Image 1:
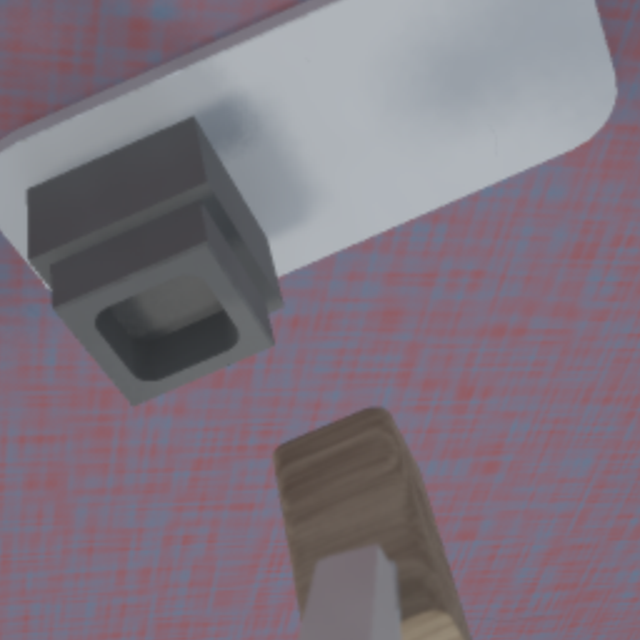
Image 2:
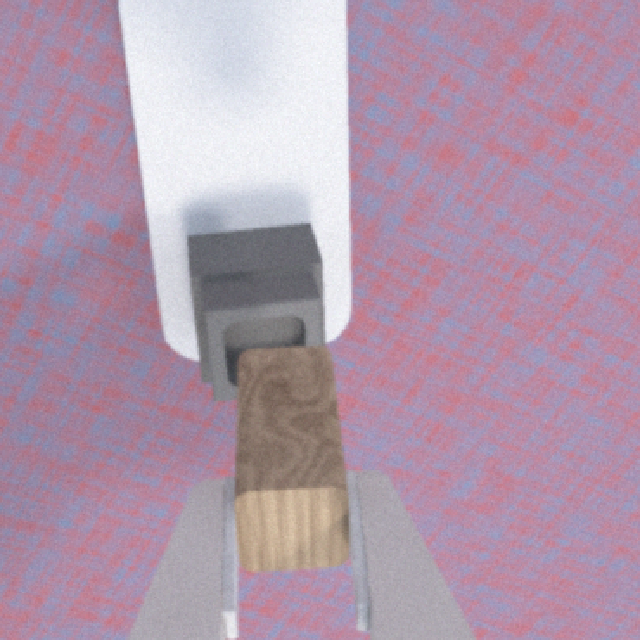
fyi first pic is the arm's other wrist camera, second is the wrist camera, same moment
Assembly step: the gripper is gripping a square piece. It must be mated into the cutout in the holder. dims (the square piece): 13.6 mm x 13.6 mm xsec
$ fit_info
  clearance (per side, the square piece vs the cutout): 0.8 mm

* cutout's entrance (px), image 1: (168, 329)
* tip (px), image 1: (348, 465)
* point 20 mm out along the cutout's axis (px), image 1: (185, 445)
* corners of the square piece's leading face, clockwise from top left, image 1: (266, 450), (383, 400), (425, 479), (314, 526)
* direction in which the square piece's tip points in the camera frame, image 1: [-0.22, -0.56, 0.80]
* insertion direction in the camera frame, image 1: [-0.25, -0.63, 0.74]
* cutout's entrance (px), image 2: (266, 352)
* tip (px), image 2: (286, 385)
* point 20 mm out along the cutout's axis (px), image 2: (279, 424)
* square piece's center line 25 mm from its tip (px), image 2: (292, 515)
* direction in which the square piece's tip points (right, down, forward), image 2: [-0.05, -0.48, 0.88]
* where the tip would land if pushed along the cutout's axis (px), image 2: (263, 269)
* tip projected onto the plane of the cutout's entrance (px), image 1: (297, 277)

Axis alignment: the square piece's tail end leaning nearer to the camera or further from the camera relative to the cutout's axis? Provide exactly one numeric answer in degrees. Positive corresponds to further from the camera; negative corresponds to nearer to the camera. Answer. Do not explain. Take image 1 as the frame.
-6

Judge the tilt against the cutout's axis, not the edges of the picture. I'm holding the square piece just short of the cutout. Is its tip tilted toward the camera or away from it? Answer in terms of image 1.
Away from the camera.

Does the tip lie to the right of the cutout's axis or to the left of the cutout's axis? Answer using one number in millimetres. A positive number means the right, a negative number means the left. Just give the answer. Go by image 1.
17.4

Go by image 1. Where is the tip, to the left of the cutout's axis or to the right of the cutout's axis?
right

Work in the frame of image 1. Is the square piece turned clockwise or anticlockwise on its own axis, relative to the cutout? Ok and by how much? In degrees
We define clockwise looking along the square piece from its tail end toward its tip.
clockwise, 1 deg

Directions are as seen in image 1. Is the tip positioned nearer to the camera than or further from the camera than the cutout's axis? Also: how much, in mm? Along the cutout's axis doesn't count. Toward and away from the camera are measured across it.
nearer, 4.5 mm

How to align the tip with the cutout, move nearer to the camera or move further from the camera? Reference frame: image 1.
further

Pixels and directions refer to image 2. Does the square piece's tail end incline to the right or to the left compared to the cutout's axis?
left

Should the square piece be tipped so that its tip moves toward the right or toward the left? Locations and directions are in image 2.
Its tip should move toward the left.

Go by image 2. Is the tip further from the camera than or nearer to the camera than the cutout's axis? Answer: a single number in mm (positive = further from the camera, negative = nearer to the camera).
-17.8
